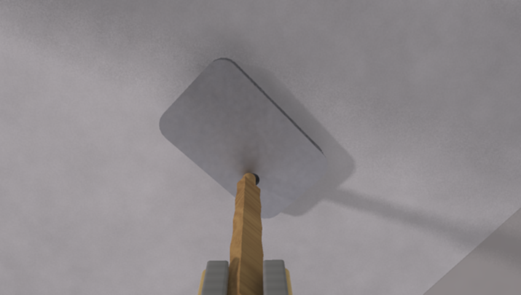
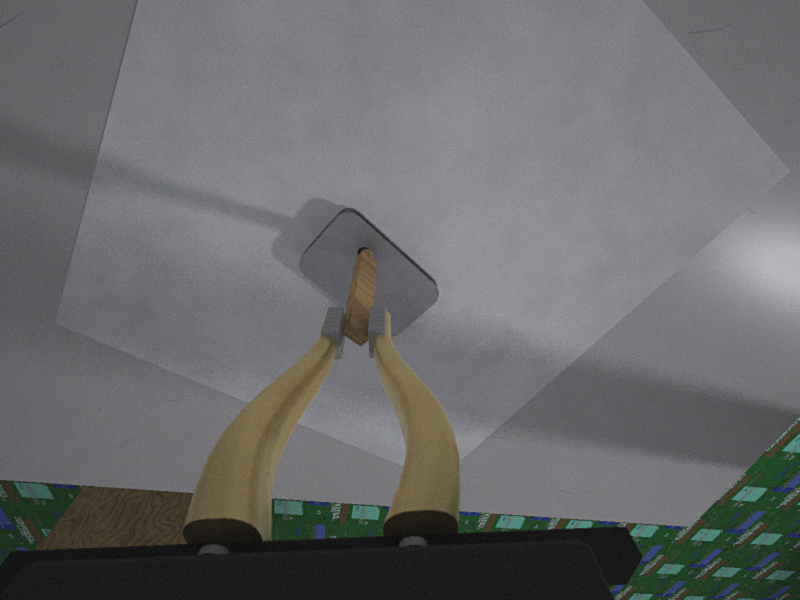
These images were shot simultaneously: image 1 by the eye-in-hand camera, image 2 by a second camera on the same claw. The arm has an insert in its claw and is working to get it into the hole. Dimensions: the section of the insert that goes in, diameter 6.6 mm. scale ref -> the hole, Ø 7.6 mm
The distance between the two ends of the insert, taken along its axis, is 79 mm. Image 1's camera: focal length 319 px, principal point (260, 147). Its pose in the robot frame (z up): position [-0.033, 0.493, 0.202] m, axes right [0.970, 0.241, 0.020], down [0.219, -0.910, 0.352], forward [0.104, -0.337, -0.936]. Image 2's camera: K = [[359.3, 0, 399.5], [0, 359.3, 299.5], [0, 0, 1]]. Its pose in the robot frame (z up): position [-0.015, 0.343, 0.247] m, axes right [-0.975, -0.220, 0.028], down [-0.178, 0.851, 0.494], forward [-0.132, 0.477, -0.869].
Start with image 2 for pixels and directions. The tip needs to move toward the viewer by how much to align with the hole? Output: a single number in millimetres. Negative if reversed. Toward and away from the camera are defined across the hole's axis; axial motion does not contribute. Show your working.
Image 2: tip at (366, 254), hole at (364, 253)
Image 1: tip at (248, 178), hole at (252, 179)
Let g be the gap along the axis, d the offset away from image 2's camera, and s the offset to the right in image 2
s ≈ 1.7 mm
In image 2 it looks 0.5 mm out along the axis: 0.38 g + 0.92 d - 0.01 s = 0.5
In image 1 it looks -0.6 mm out along the axis: 0.45 g - 0.88 d - 0.17 s = -0.6
Solving: g = 0.2 mm, d = 0.5 mm
So: +0.5
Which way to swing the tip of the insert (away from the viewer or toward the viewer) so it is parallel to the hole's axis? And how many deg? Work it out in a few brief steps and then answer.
Tip at (366, 254)
50 mm back along its center line: (361, 297)
If it were straight, that would be at (361, 297)
The difference has a component of 0.3 px away from the viewer
At about 1.94 px/mm, that's 0.3 / 1.94 = 0.2 mm
Its back end leans asin(0.2 / 50) = 0° that way
So: 0°
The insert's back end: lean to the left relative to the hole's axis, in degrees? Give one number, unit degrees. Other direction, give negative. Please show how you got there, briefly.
Tip at (366, 254)
50 mm back along its center line: (361, 297)
If it were straight, that would be at (361, 297)
The difference has a component of 0.1 px to the right
At about 2.25 px/mm, that's 0.1 / 2.25 = 0.0 mm
Its back end leans asin(0.0 / 50) = 0° that way
So: 0
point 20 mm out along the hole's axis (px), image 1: (251, 199)
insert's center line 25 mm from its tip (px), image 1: (248, 204)
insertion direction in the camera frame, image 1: [-0.02, -0.35, 0.94]
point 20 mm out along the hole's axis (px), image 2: (361, 267)
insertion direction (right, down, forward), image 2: [-0.03, -0.49, 0.87]
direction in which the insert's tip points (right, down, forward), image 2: [-0.03, -0.50, 0.87]
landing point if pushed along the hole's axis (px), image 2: (366, 254)
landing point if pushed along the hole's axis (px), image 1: (248, 178)
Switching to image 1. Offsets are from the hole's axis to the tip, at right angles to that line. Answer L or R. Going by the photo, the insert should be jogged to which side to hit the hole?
R
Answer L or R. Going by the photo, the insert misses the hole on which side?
L
